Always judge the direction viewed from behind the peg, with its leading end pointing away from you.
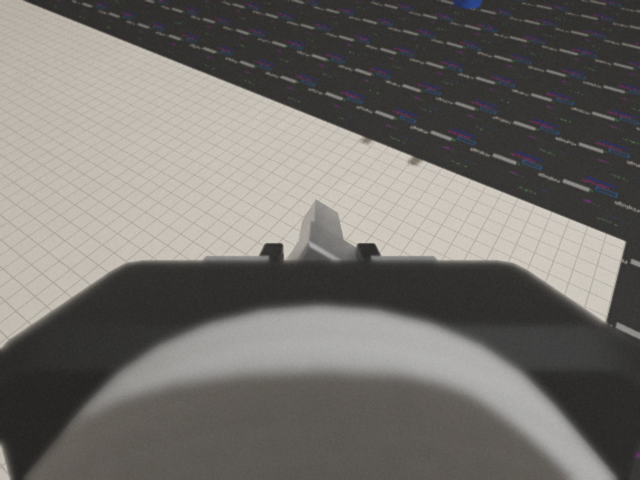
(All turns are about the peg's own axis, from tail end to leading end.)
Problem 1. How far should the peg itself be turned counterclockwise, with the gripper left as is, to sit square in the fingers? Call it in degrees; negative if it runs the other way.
31
